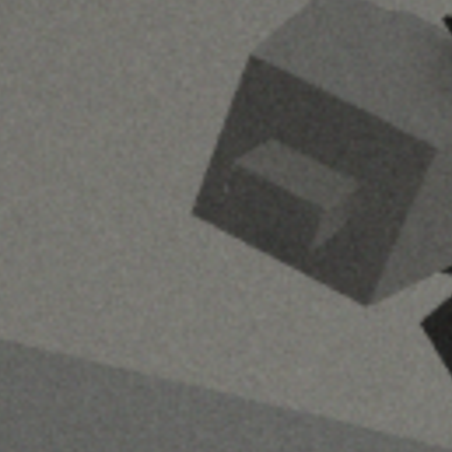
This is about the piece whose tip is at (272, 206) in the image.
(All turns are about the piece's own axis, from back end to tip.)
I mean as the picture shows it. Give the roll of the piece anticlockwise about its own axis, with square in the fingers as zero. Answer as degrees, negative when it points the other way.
21

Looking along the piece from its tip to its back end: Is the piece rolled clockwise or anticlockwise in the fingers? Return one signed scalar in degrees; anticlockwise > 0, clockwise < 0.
21
